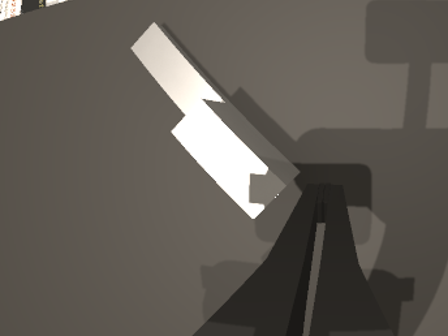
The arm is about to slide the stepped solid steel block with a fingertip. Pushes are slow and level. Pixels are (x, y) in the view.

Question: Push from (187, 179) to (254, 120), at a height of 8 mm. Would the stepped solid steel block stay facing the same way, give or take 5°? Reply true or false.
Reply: false
